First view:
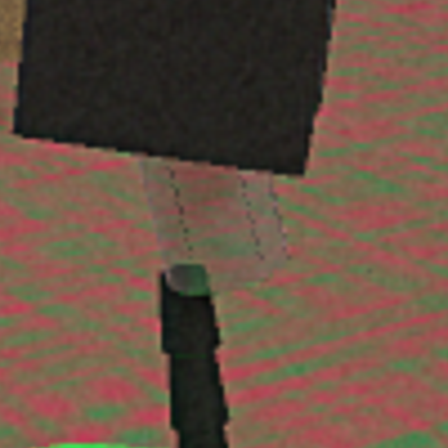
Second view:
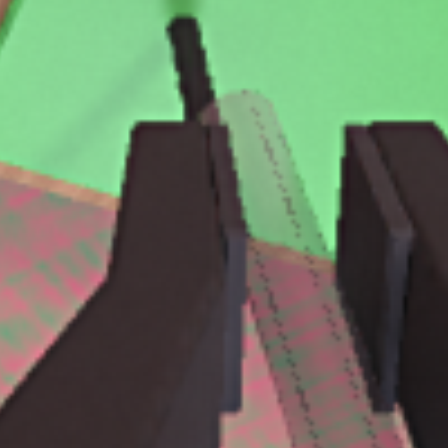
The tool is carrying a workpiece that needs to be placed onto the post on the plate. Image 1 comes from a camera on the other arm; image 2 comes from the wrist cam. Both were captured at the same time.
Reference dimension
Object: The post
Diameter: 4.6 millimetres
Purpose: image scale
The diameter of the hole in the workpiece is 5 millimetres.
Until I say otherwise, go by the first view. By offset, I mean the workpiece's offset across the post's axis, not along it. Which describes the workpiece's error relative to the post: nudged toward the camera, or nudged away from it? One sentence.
It's nudged toward the camera.
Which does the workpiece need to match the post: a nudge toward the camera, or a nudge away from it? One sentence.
It needs a nudge away from the camera.
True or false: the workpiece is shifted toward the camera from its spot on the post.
True
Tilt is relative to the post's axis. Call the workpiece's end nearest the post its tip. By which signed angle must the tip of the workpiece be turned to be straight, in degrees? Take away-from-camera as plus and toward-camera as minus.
-4°
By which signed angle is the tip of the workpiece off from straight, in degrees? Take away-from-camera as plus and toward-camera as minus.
+4°
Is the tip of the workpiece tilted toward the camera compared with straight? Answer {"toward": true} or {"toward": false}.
{"toward": false}
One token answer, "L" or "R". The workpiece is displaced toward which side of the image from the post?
R
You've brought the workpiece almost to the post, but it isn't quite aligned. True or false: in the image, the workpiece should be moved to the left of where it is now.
True
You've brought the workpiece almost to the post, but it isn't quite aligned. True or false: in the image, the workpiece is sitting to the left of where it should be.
False
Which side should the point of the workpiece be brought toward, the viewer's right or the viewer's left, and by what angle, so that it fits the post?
The viewer's left, 7°
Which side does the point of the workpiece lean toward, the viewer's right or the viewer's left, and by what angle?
The viewer's right, 7°
